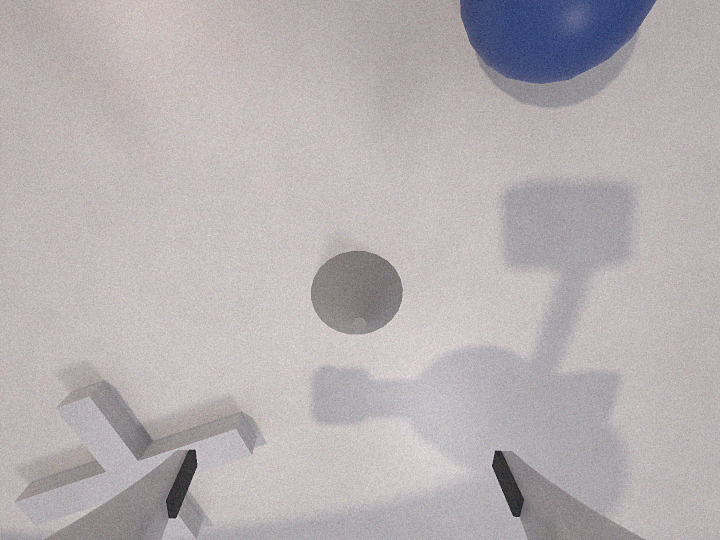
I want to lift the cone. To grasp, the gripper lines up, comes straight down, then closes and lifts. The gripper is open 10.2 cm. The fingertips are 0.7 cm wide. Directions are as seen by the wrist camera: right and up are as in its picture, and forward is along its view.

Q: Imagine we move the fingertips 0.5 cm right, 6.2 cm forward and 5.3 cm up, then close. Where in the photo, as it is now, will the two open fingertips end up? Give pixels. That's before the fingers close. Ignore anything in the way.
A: [257, 290] and [463, 295]

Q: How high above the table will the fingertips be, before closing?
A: 2.2 cm

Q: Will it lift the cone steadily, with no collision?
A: No

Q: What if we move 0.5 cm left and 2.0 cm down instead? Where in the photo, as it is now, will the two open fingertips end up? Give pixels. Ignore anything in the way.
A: [182, 517] and [479, 515]

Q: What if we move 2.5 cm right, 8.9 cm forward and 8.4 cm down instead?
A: [305, 536] and [486, 535]

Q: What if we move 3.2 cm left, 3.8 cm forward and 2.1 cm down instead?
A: [156, 466] and [392, 467]
